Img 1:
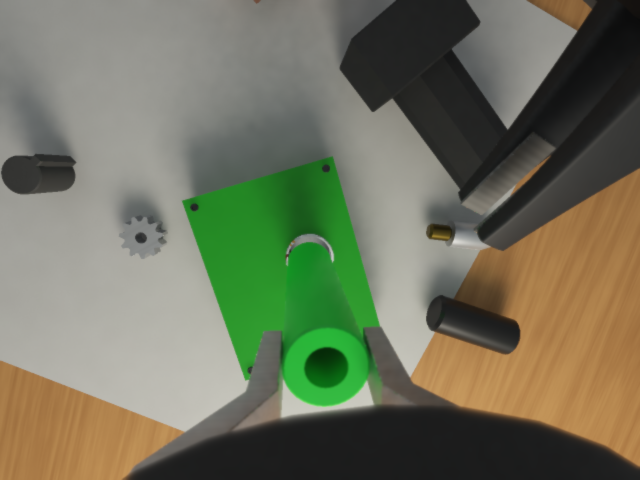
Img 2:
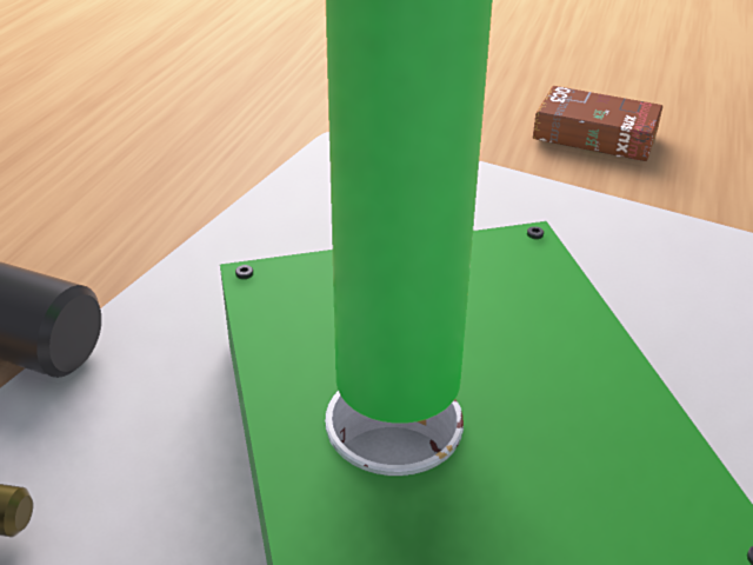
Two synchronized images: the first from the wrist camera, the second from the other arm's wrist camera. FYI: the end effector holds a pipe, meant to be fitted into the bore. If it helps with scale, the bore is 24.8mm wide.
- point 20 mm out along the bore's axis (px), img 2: [397, 340]
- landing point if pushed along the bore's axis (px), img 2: [396, 413]
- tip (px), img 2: [398, 378]
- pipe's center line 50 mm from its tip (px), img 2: [404, 145]
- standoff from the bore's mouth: 0.0094 m
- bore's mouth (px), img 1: [309, 257]
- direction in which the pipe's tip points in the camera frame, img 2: [-0.01, 0.81, 0.59]
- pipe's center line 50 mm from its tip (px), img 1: [314, 292]
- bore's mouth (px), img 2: [394, 416]

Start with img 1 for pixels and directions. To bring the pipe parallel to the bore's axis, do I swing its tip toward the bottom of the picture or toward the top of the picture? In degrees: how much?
down, 1°

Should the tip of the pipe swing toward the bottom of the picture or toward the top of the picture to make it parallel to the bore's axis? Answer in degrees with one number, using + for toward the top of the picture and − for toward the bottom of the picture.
-1
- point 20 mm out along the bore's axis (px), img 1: [311, 266]
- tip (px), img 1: [309, 263]
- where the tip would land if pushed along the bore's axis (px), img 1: [308, 259]

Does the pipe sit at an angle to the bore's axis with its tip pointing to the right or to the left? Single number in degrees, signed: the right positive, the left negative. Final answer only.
0

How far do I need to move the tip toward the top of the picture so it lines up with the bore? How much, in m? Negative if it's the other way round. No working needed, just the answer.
0.0011

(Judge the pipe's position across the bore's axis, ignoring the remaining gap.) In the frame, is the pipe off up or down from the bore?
down

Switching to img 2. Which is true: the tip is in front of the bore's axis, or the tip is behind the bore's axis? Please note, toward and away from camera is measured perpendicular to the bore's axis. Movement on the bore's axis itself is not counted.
behind

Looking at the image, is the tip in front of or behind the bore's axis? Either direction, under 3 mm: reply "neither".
neither
